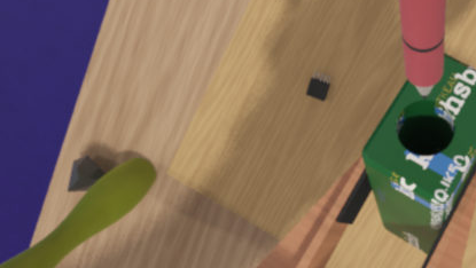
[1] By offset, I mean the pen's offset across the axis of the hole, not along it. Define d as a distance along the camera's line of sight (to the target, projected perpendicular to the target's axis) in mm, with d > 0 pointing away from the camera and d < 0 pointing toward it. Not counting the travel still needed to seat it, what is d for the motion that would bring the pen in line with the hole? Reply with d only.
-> -6.3
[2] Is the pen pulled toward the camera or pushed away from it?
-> pushed
